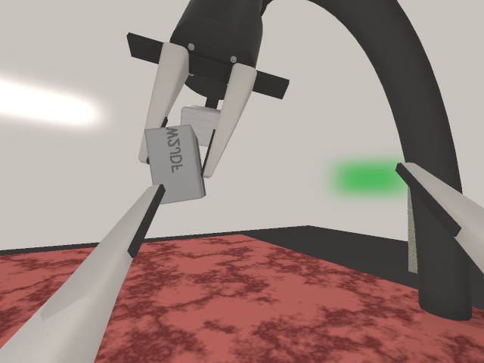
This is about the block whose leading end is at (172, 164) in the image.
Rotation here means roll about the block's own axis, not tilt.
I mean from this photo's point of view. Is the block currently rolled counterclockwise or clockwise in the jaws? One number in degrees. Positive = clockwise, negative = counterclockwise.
-22

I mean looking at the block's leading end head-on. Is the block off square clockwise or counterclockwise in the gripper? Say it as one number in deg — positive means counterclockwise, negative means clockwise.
+22
